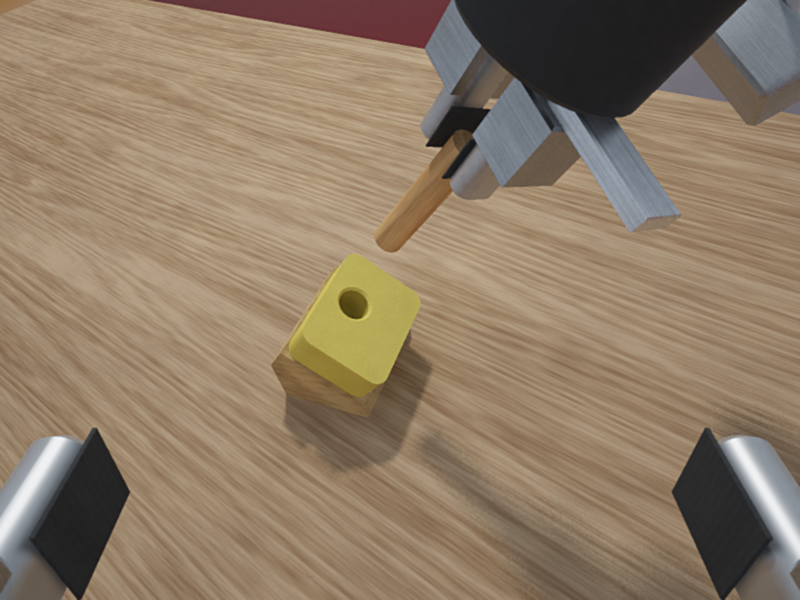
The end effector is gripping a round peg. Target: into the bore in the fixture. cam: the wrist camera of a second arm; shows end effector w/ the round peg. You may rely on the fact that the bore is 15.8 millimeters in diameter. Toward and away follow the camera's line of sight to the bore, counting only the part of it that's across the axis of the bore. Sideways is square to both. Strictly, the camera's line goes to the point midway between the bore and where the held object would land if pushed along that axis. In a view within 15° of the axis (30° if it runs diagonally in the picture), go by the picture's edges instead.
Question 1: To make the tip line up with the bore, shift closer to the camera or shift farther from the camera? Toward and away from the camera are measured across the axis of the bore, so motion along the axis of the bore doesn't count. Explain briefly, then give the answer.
Tip at (387, 239), bore at (355, 303)
Gap along the axis ≈ 37.7 mm
Pushed straight in, it lands at (355, 277)
Its miss has a component of 19.3 px farther from the camera
Scale that way ≈ 1.64 px/mm
Offset = 19.3 / 1.64 = 11.8 mm
Final answer: Closer
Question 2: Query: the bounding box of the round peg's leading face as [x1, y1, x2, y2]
[374, 226, 401, 252]
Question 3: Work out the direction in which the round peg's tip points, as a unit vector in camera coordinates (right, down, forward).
[-0.46, 0.42, 0.78]
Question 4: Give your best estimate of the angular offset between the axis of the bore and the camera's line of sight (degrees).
35°
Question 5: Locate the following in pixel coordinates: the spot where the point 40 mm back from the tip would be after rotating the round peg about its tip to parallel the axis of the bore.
(433, 186)
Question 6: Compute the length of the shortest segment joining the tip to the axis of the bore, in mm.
14.6 mm
